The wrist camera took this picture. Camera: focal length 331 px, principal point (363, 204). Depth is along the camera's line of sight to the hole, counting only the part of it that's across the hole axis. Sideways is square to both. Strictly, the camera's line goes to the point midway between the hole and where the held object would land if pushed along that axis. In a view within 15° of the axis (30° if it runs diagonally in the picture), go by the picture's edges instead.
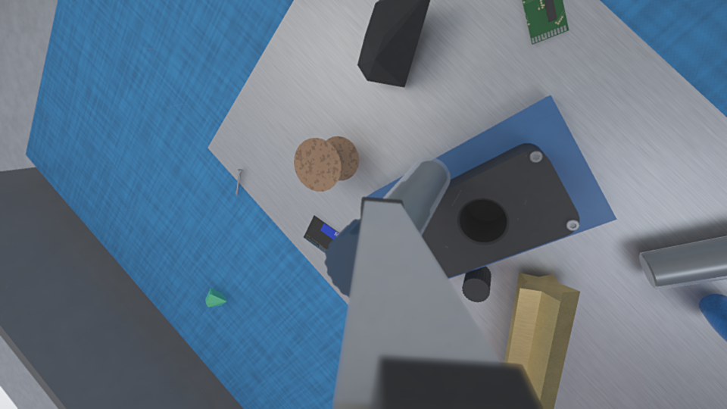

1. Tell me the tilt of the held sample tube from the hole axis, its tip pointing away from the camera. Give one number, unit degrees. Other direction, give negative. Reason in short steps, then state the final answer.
Tip at (430, 176)
50 mm back along its center line: (408, 207)
If it were straight, that would be at (410, 193)
The difference has a component of 13.7 px away from the camera
At about 1.8 px/mm, that's 13.7 / 1.8 = 7.6 mm
Its back end leans asin(7.6 / 50) = 9° that way, so its tip points towards the camera
=> -9

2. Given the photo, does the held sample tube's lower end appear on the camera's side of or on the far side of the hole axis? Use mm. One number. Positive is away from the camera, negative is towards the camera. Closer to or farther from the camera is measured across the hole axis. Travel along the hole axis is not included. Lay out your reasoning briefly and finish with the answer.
Tip at (430, 176), hole at (482, 222)
Gap along the axis ≈ 3.9 mm
Pushed straight in, it lands at (431, 175)
Its miss has a component of 18.6 px towards the camera
Scale that way ≈ 1.48 px/mm
Offset = 18.6 / 1.48 = 12.6 mm
=> -12.6
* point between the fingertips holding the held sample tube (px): (375, 244)
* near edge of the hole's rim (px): (494, 203)
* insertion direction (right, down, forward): [0.38, -0.25, 0.89]
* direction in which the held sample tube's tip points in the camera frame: [0.40, -0.40, 0.83]
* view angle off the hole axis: 18°
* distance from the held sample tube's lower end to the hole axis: 44.8 mm
